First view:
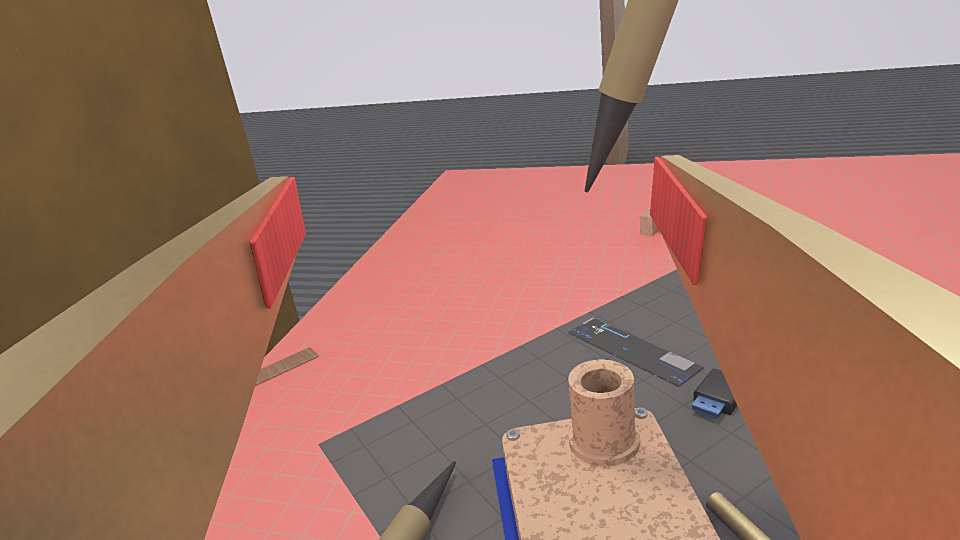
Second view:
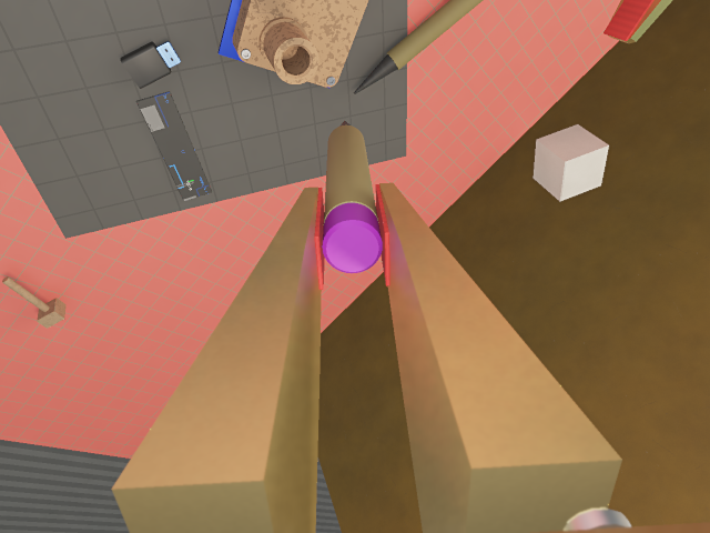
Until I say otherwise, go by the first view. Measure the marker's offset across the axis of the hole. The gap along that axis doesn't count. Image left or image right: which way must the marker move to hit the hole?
Image right
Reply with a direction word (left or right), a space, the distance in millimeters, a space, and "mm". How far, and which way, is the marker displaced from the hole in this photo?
left 1.5 mm
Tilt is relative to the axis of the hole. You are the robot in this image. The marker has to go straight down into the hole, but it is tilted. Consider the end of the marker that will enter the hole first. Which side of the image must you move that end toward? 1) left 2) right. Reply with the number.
2
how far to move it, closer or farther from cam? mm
farther, 1.2 mm
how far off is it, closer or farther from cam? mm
closer, 1.2 mm
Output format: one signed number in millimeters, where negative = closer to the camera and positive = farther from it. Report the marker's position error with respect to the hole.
-1.2
